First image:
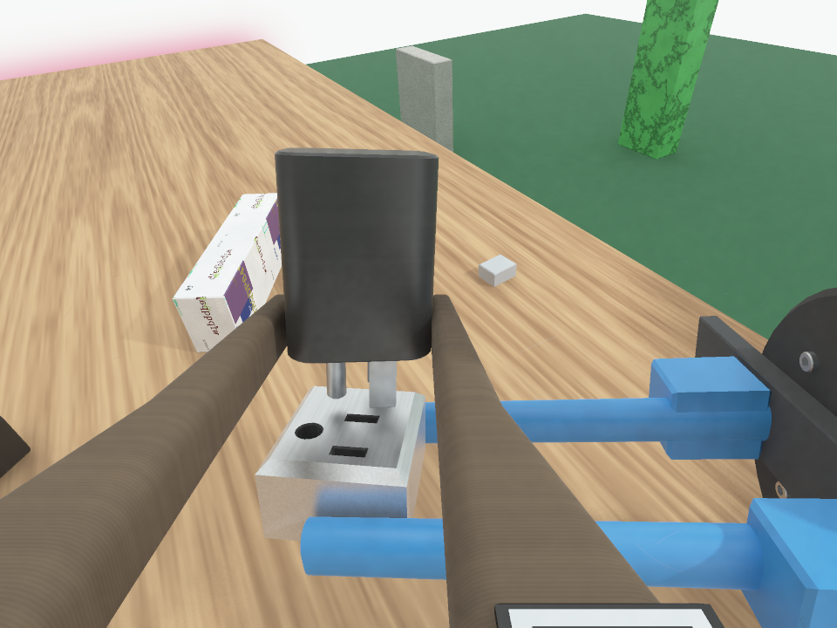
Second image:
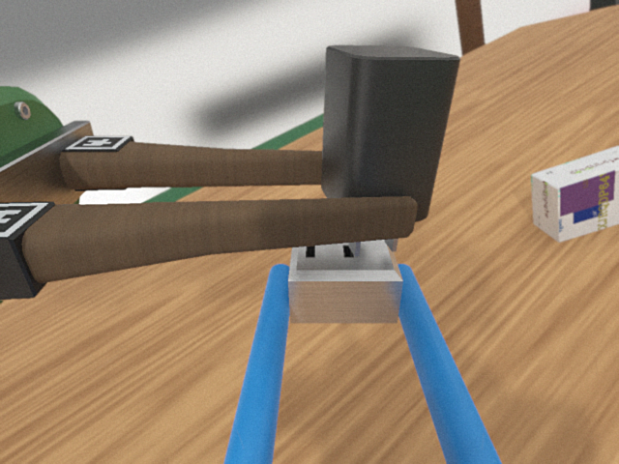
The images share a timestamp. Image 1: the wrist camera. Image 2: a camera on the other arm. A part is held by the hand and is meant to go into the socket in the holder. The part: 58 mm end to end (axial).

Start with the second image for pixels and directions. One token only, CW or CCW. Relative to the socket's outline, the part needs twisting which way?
CW
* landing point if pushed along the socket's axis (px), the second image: (365, 248)
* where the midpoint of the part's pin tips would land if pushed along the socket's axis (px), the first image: (361, 404)
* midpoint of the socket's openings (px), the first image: (333, 432)
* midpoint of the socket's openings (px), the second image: (329, 243)
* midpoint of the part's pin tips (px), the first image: (360, 394)
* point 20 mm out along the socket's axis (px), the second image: (329, 190)
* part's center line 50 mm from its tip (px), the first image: (358, 190)
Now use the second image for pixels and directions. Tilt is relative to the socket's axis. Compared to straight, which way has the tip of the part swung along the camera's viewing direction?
Away from the camera
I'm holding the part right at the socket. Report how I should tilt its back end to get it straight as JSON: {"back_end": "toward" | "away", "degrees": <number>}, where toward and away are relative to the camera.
{"back_end": "away", "degrees": 2}
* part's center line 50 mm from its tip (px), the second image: (384, 83)
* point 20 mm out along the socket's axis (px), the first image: (327, 354)
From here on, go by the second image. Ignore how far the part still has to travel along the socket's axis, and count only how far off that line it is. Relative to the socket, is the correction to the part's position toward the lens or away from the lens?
Away from the lens
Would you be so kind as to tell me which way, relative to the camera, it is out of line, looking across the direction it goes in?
Toward the camera
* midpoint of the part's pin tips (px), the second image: (366, 241)
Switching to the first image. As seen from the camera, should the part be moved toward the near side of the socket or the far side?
near
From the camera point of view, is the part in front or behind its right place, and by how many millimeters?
Behind, 11.0 mm
